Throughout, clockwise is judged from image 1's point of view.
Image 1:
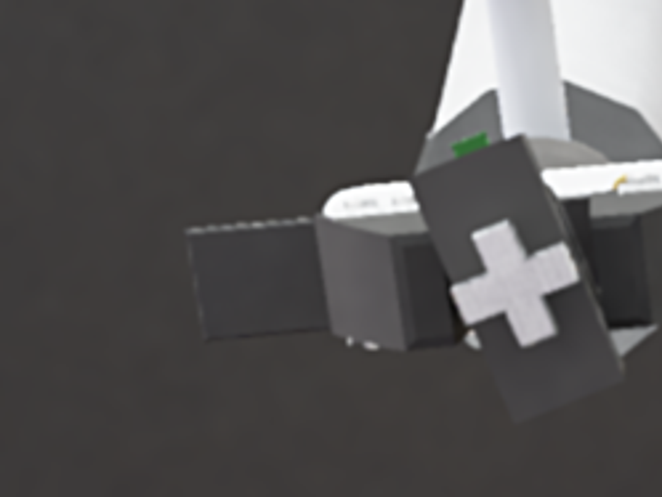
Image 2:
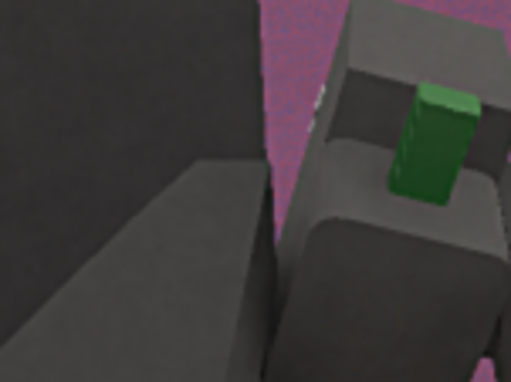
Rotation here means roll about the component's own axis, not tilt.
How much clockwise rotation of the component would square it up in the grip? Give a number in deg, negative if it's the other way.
16
